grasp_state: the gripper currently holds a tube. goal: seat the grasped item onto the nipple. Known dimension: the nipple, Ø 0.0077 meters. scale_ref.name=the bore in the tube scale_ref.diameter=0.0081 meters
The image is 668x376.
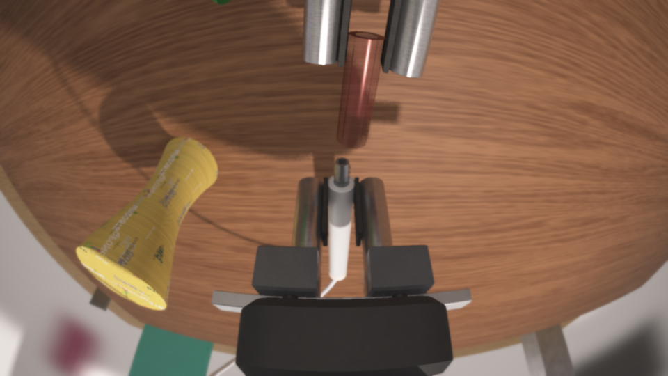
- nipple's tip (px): (342, 161)
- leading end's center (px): (351, 139)
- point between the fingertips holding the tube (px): (363, 63)
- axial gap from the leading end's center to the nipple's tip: 9.6 mm
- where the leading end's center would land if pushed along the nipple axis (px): (350, 156)

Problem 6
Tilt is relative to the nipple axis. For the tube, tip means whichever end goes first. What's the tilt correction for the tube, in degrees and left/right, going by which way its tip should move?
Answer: 4.3° right

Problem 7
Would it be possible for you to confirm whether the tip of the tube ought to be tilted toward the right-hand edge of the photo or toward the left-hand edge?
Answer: It ought to be tilted toward the right-hand edge.

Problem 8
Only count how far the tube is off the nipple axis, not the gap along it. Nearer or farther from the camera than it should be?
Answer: farther
